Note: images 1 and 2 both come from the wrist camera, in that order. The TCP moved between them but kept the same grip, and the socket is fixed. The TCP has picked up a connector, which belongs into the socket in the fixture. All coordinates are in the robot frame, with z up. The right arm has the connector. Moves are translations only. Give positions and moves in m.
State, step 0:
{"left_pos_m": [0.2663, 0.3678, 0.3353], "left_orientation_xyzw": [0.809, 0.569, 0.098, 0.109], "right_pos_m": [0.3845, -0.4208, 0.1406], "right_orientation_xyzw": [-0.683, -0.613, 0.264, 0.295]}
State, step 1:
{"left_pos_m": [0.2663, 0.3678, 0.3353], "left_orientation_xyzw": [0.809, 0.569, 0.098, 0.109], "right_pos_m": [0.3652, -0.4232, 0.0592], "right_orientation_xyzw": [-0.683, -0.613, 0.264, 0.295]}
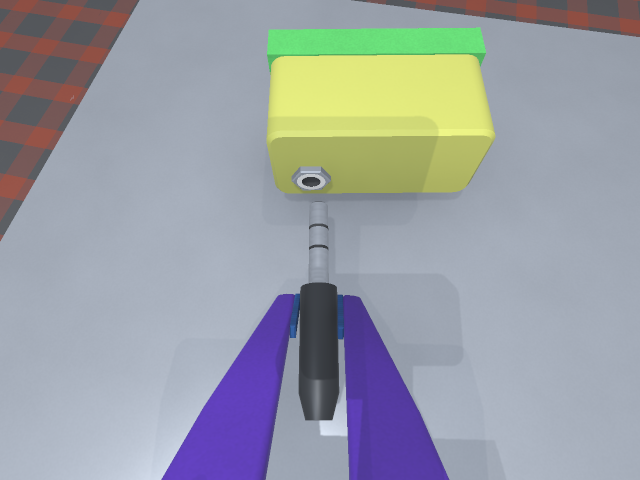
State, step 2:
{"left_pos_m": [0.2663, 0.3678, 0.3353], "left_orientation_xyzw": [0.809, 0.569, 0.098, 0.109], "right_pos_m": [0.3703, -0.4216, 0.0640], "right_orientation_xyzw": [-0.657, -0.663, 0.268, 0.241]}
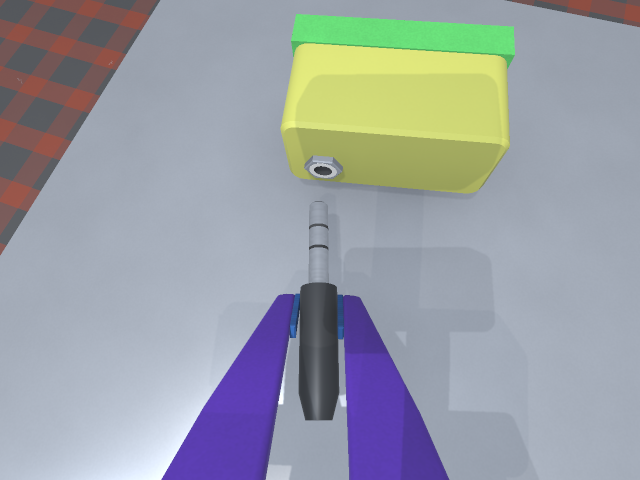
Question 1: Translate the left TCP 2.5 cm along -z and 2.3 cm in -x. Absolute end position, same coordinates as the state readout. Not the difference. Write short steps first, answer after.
Now at [0.2663, 0.3678, 0.3353]
Move by [-0.0230, 0.0000, -0.0250]
x: 0.2663 - 0.0230 = 0.2433
y: 0.3678 + 0.0000 = 0.3678
z: 0.3353 - 0.0250 = 0.3103
So: [0.2433, 0.3678, 0.3103]
